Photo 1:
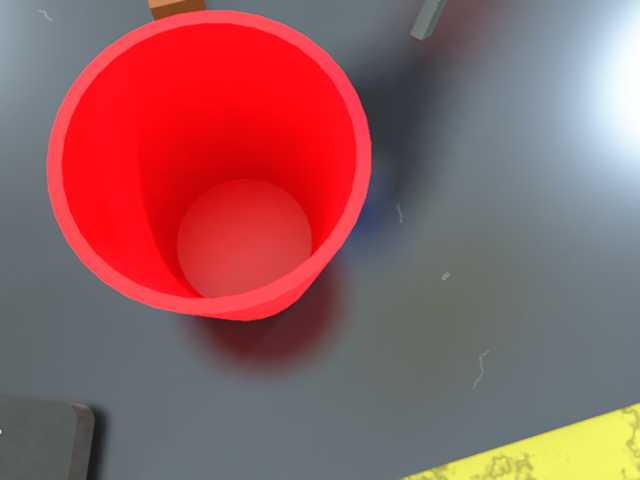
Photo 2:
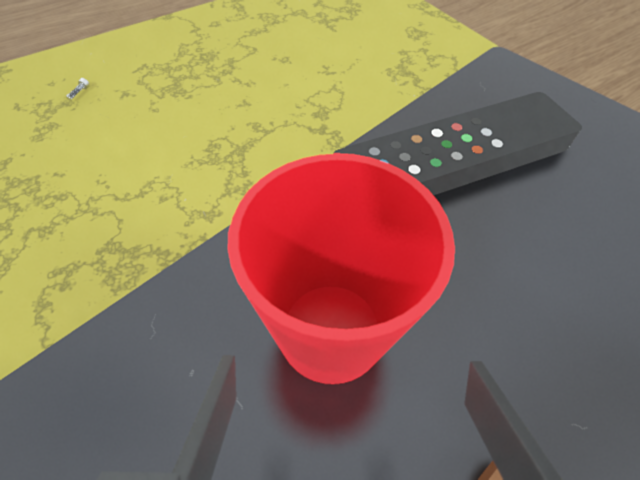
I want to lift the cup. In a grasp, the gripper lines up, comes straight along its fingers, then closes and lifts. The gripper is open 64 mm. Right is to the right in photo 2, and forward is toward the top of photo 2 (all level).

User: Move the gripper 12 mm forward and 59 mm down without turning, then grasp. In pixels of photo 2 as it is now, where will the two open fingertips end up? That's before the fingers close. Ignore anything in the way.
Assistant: [261, 390] and [416, 393]

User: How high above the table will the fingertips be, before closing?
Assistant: 33 mm

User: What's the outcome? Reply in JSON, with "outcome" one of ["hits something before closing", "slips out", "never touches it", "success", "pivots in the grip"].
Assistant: {"outcome": "never touches it"}
